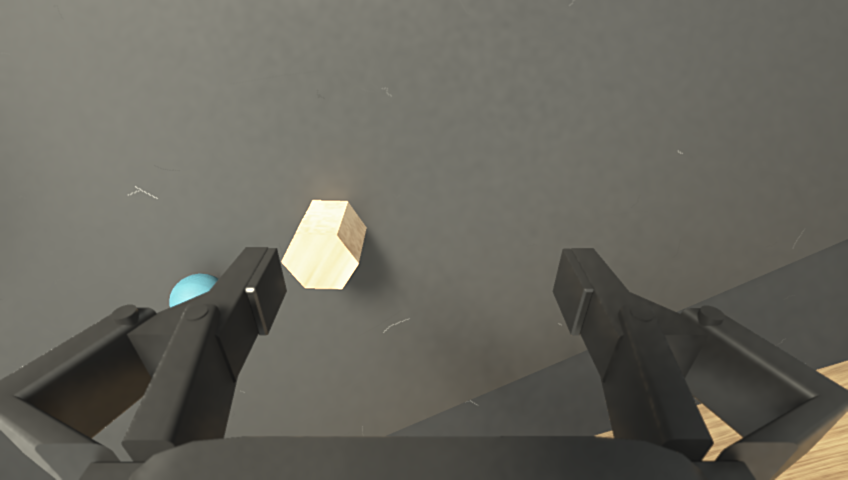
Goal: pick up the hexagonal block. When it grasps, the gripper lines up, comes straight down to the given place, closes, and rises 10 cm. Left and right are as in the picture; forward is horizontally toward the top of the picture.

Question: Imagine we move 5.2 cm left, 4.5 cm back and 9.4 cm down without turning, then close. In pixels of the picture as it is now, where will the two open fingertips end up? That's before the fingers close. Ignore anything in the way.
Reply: (252, 232) and (397, 233)

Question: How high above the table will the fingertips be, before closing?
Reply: 0.9 cm

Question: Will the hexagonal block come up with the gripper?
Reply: Yes
